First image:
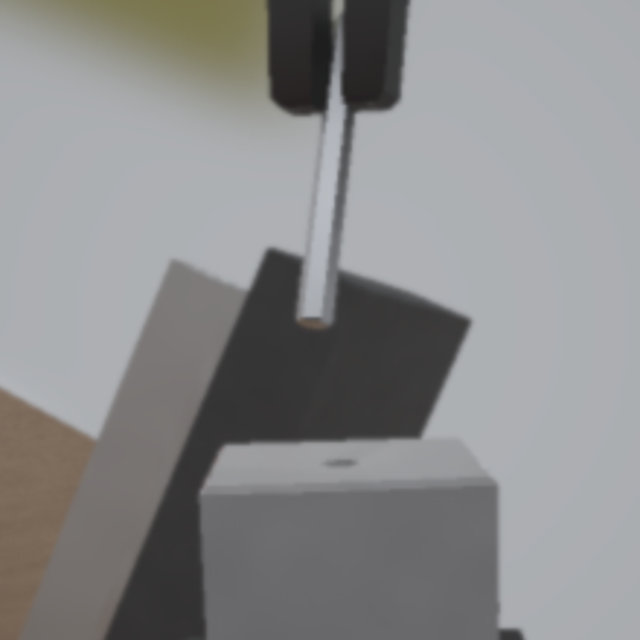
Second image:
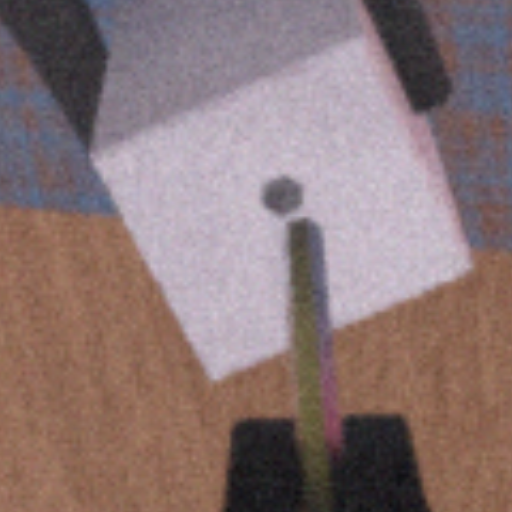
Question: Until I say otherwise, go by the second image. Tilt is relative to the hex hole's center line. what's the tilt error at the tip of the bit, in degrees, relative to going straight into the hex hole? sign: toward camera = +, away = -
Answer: +22°
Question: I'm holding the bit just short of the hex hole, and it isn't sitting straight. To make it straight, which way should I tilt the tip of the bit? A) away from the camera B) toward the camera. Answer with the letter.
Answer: A
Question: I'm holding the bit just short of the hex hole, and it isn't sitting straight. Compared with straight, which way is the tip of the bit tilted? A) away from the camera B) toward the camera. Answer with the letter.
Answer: B
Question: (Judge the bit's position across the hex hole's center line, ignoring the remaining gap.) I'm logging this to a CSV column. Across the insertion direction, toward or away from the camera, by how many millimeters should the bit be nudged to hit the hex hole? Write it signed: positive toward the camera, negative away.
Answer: -3
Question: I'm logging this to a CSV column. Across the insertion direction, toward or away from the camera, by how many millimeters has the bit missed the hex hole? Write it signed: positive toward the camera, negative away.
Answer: 3
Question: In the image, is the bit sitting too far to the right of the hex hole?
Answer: Yes
